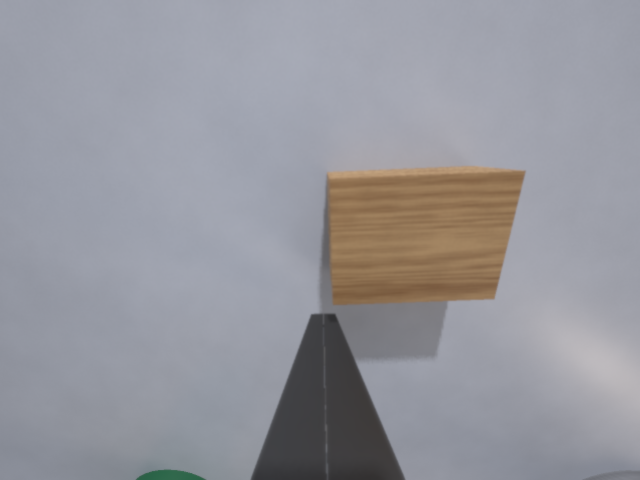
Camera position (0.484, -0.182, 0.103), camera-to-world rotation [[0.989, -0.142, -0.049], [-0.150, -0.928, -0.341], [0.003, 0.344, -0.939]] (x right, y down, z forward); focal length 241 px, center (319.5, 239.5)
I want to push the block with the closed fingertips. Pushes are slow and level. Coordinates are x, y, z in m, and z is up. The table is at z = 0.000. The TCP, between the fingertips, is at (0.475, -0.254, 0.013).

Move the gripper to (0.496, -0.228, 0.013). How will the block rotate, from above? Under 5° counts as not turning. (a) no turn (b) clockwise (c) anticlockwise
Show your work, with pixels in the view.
The push goes from (323, 321) to (365, 262).
In the view, it goes mostly up.
The center of mass is at (406, 232).
The push's line passes left of the center of mass.
Pushing up, left of the center of mass, turns it clockwise.
Answer: b

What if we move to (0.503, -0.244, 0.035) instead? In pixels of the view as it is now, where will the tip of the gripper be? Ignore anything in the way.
(399, 328)
